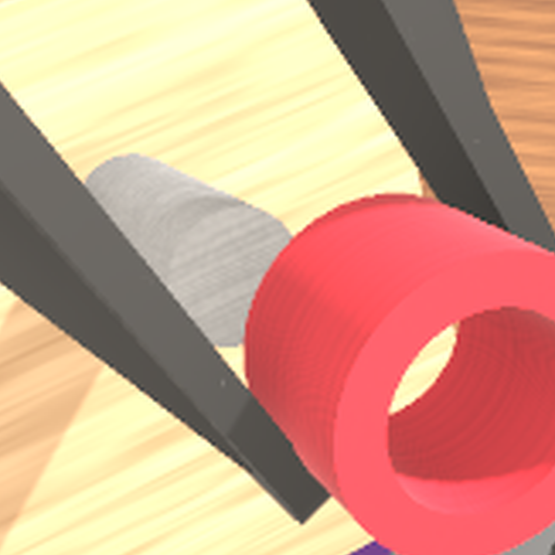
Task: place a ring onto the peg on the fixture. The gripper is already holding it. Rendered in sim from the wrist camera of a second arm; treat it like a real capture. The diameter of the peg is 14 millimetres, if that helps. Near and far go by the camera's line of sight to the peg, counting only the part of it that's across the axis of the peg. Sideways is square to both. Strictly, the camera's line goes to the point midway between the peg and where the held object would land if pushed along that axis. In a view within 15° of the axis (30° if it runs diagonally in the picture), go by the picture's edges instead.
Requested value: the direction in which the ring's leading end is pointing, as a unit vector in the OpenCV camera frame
[-0.32, -0.35, 0.88]
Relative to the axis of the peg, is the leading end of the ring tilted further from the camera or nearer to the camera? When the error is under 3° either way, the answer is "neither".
neither
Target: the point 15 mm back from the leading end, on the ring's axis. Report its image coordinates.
(456,391)
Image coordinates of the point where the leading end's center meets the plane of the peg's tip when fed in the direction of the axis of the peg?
(336,310)
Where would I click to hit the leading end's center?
(375,332)
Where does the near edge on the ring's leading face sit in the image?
(267,266)
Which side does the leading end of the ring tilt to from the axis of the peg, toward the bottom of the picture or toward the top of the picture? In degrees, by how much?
Up, 3°
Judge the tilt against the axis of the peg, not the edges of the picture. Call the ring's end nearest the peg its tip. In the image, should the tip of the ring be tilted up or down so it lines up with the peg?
down
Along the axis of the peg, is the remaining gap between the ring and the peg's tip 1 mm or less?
No
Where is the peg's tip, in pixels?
(235,278)
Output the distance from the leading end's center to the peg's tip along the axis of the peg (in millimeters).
7.7 mm
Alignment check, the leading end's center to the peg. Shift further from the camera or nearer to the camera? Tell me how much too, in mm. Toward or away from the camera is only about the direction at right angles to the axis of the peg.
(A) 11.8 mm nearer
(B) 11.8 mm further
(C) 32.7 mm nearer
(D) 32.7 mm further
A
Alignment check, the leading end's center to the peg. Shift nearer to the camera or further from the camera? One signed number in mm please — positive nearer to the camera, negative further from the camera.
11.8
